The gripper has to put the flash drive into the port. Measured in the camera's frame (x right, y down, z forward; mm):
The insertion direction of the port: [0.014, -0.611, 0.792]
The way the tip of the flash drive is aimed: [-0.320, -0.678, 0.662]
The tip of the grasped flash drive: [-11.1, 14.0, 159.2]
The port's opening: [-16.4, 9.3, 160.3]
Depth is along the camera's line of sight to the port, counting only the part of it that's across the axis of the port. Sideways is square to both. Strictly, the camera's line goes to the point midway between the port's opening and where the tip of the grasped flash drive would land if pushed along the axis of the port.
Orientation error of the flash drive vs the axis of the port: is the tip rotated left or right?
Left

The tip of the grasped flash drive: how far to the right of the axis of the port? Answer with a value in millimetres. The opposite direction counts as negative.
5.8

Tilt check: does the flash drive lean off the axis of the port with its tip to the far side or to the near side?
Near side

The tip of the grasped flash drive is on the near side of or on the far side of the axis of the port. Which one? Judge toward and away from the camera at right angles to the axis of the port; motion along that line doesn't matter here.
Far side
